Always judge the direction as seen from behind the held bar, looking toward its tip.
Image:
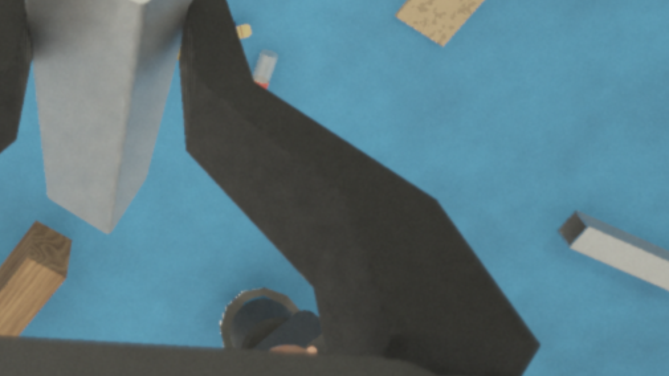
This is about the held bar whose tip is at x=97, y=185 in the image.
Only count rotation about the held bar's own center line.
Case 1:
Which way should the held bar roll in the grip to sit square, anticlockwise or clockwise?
anticlockwise
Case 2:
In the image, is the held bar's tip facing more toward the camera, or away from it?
away
